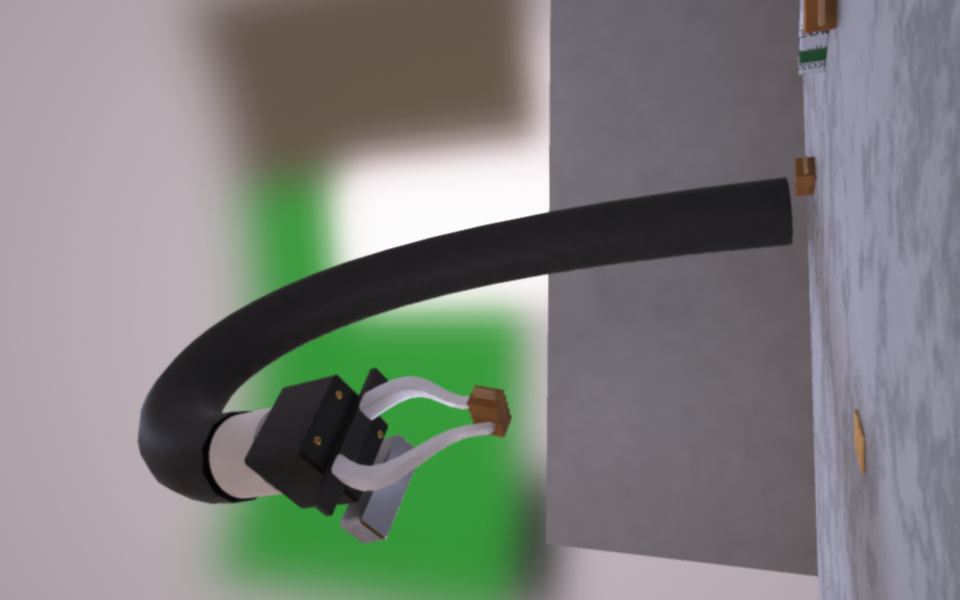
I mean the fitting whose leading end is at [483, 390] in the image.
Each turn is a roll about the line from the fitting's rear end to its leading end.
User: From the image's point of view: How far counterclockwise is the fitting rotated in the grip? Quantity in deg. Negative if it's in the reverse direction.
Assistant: -7
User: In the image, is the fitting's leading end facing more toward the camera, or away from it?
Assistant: toward
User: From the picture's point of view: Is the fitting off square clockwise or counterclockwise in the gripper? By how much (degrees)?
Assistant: clockwise, 7 degrees
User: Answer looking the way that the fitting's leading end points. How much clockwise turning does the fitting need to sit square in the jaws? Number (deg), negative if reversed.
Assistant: 7
